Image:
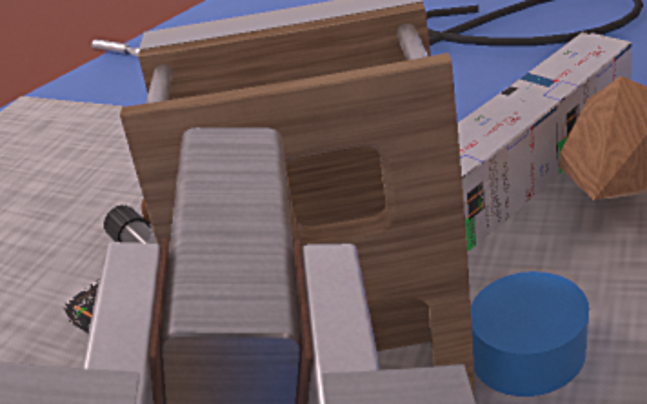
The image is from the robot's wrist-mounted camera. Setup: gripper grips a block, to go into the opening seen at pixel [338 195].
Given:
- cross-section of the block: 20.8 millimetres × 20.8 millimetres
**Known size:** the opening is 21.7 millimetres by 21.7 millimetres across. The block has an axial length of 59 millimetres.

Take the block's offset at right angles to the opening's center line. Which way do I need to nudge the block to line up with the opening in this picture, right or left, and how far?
Right, 23 mm

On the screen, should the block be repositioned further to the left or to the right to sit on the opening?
It should be repositioned further to the right.

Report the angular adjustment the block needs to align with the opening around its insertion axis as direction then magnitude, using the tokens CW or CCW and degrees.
CCW 11

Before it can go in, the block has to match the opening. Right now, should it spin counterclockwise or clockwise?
counterclockwise

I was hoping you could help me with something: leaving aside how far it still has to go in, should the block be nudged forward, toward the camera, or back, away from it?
back

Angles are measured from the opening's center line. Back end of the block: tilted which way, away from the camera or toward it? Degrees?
Away from the camera, 2°

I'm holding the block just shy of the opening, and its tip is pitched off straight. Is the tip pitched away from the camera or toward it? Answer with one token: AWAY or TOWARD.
TOWARD
